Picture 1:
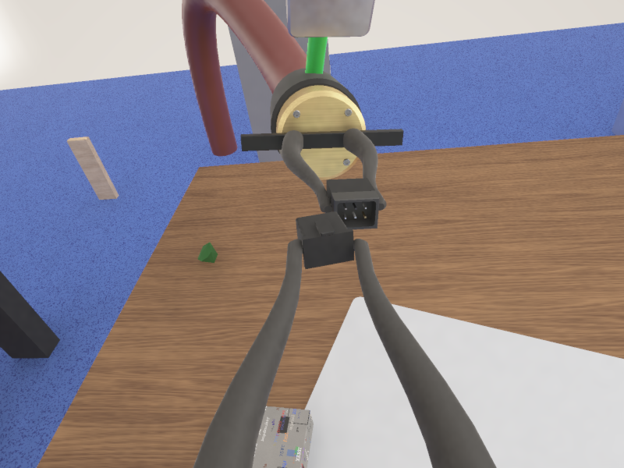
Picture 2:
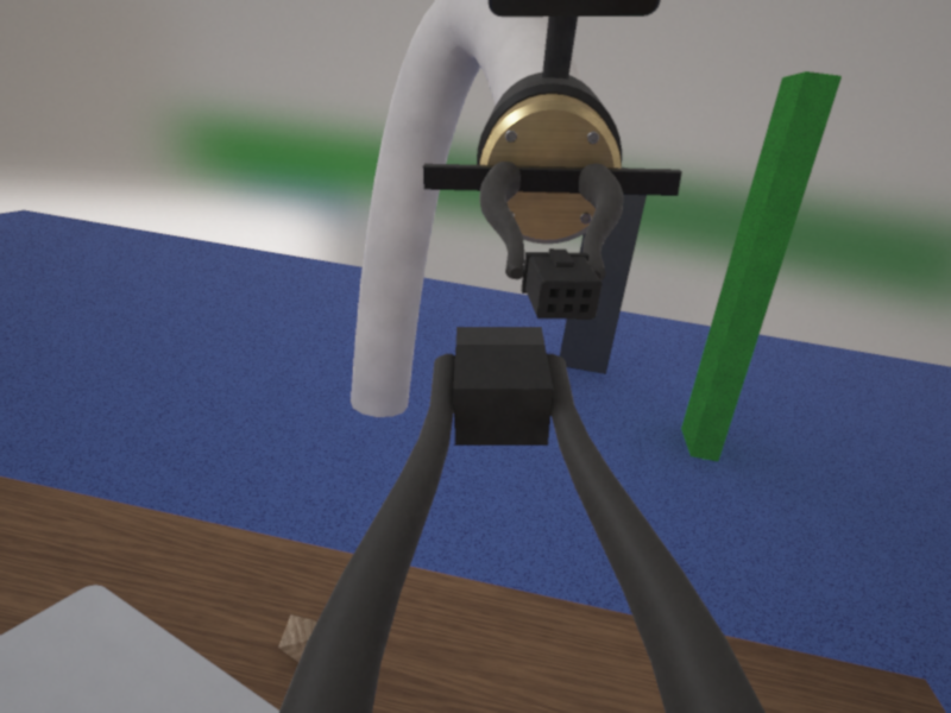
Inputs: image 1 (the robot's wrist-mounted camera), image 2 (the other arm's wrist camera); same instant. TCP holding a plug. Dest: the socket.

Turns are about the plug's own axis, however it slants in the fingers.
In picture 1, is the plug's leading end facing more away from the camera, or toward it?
away
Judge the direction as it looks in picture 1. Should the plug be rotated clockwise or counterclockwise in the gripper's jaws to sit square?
clockwise
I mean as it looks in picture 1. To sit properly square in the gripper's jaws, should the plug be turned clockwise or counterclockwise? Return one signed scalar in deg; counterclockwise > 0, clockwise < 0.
-4
